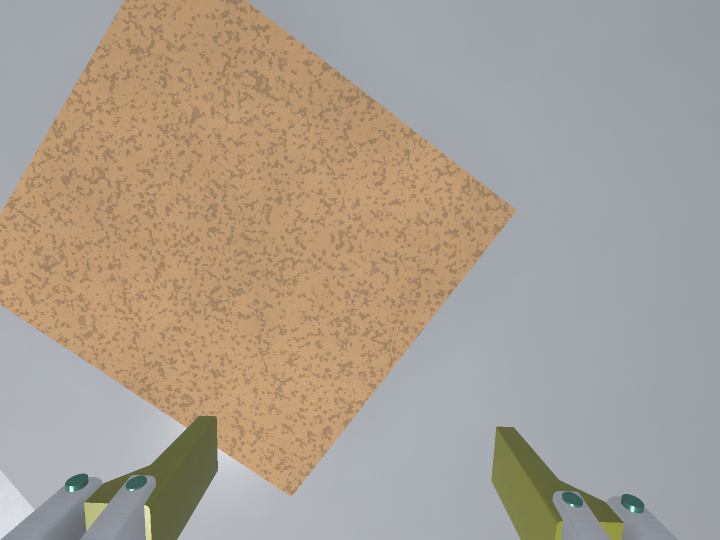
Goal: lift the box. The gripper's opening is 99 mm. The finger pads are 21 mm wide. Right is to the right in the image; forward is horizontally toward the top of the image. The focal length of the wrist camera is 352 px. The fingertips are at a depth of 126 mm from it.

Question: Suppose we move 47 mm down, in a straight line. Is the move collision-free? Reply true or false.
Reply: false
